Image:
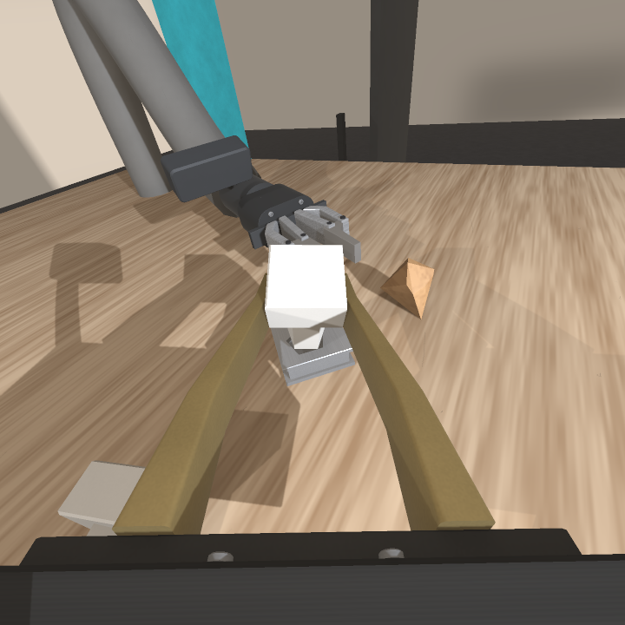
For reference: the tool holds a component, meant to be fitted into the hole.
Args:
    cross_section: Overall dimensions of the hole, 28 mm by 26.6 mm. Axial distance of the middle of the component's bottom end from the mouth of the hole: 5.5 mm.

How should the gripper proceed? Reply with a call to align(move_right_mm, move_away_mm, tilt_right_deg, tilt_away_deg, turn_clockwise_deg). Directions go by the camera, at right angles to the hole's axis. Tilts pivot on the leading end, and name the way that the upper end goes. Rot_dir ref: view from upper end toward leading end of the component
align(-0.5, 0.9, -4, 22, -17)
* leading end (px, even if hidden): [306, 334]
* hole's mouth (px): [306, 339]
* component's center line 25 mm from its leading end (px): [306, 318]
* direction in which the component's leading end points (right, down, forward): [-0.02, 0.48, 0.88]
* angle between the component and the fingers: 62.6°
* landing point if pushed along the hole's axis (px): [307, 340]
